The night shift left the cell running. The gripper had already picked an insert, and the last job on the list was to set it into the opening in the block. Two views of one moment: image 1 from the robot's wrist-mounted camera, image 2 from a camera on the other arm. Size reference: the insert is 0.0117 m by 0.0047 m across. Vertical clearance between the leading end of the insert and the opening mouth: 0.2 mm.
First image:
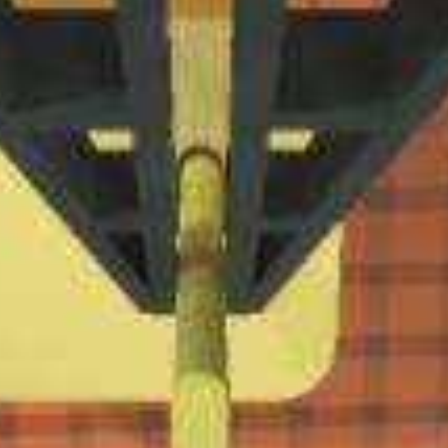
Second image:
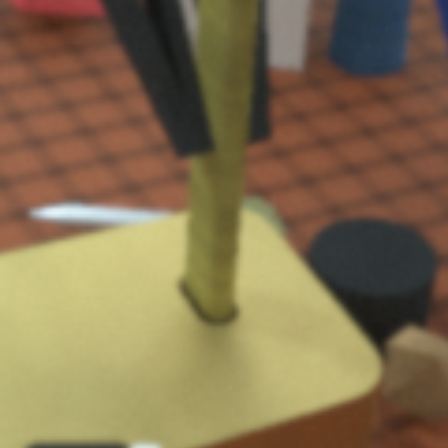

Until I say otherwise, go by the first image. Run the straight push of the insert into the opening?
Yes. It's lined up and straight, so push it straight in.
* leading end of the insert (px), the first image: [200, 199]
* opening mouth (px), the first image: [201, 196]
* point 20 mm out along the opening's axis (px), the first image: [201, 244]
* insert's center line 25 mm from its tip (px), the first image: [200, 262]
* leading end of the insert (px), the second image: [208, 297]
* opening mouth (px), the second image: [207, 297]
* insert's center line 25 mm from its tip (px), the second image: [217, 167]
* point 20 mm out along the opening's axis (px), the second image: [214, 194]
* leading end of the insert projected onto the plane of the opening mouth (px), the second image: [208, 298]
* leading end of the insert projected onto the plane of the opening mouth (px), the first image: [200, 198]
